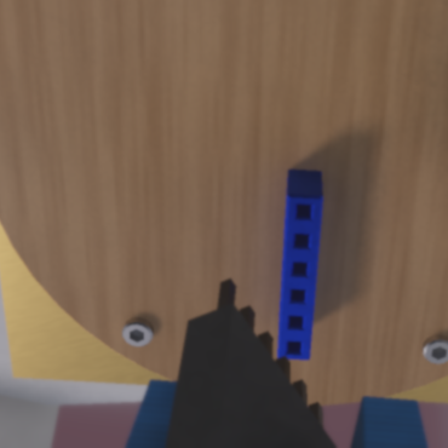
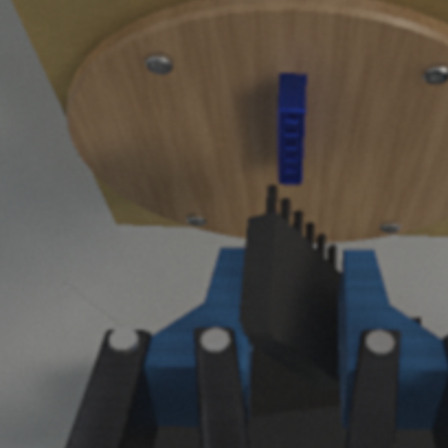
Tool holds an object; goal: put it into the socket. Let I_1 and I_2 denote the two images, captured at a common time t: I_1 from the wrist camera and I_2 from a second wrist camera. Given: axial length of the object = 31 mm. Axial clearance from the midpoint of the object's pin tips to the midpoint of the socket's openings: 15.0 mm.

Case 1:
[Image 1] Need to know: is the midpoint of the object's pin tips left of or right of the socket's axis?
Left
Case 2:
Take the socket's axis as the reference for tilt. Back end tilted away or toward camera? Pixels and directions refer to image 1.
away
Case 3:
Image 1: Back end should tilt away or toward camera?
toward
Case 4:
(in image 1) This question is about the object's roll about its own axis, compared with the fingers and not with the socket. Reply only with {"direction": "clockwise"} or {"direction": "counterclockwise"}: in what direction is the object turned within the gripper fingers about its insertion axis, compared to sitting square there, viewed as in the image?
{"direction": "counterclockwise"}
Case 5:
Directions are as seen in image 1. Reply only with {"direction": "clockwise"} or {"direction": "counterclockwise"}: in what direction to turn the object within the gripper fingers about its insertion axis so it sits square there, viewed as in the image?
{"direction": "clockwise"}
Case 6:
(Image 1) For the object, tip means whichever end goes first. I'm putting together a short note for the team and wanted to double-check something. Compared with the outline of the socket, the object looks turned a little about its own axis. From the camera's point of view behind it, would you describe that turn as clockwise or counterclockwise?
Counterclockwise
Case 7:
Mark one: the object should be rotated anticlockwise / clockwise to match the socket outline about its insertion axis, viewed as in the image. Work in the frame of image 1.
clockwise
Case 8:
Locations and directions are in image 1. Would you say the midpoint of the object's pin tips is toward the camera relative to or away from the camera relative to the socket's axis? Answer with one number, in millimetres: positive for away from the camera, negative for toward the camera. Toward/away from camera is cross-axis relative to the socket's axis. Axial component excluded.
0
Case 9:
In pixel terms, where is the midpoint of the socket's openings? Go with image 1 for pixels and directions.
(299, 283)
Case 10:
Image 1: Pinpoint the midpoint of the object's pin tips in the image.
(274, 348)
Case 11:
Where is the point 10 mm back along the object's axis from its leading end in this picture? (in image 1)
(272, 411)
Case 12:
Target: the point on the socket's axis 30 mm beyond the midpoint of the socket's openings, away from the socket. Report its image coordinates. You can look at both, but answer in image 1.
(298, 440)
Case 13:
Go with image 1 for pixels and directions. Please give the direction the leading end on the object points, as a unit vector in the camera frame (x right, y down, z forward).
[0.02, -0.48, 0.88]
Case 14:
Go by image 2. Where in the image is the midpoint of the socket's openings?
(290, 151)
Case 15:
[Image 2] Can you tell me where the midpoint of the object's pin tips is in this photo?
(304, 218)
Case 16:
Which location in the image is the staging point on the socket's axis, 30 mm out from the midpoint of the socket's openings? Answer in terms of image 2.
(285, 287)
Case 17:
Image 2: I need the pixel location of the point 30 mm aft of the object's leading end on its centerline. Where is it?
(297, 358)
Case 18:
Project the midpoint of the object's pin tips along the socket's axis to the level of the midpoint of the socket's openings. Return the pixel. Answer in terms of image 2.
(306, 152)
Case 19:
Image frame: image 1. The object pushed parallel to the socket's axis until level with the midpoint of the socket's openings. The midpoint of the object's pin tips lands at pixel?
(277, 281)
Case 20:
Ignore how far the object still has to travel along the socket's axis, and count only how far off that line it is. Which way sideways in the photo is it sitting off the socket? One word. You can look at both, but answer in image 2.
right
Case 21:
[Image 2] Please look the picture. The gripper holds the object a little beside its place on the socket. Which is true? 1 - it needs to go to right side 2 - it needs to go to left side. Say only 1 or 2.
2
